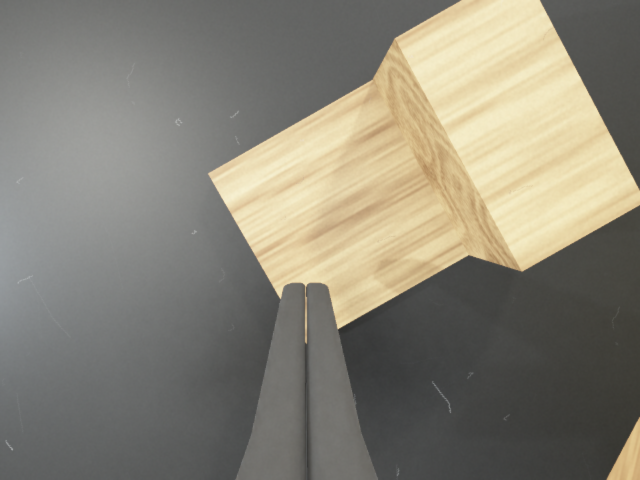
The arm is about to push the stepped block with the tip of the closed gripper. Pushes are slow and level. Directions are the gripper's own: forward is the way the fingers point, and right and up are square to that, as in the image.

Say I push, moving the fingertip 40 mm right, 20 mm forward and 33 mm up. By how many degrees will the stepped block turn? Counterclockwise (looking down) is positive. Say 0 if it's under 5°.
0

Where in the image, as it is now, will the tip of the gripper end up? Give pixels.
(476, 124)
